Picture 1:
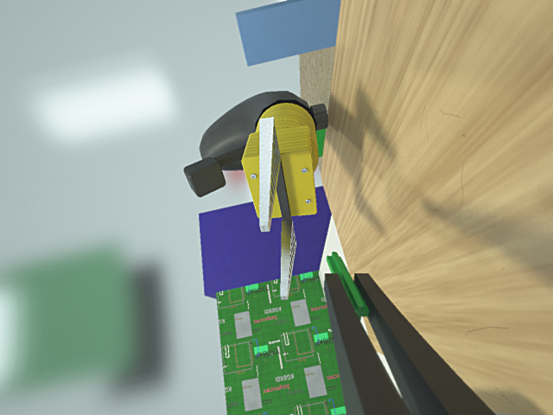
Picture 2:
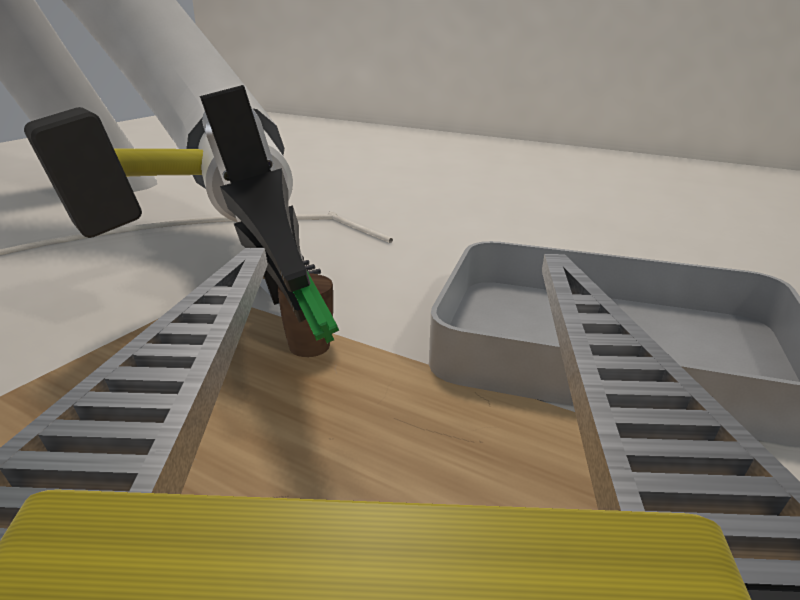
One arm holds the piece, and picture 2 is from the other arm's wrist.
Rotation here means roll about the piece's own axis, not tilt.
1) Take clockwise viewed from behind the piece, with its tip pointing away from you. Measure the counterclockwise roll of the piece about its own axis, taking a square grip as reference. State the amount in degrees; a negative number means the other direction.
-5

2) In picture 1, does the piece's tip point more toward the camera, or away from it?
away

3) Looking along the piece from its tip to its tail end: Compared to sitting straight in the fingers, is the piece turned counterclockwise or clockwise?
counterclockwise

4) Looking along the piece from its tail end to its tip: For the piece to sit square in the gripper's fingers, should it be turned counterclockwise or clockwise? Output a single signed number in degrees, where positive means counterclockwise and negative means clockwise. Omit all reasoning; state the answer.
5
